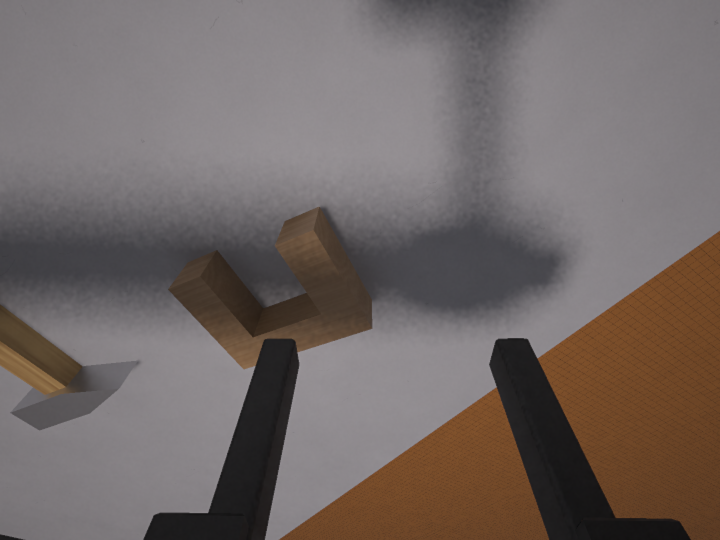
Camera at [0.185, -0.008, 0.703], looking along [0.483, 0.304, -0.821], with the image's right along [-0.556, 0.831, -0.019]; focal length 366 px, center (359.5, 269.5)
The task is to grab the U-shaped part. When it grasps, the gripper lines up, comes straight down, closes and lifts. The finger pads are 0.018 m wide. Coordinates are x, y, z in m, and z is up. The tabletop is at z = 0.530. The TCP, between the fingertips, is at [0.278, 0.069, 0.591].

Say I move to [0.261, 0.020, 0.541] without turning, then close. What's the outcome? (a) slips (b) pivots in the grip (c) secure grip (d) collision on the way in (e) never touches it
a

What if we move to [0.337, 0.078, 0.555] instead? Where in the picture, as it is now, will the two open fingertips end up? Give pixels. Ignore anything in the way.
[273, 366] and [412, 366]

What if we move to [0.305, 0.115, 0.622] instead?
[348, 477] and [539, 478]

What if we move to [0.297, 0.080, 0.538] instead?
[313, 308] and [456, 307]

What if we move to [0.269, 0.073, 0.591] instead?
[315, 341] and [512, 341]

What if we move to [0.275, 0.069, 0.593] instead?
[300, 349] and [497, 349]

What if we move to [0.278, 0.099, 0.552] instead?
[356, 317] and [509, 317]

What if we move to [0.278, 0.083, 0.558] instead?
[330, 313] and [492, 312]

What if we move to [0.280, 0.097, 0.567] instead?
[350, 338] and [514, 338]
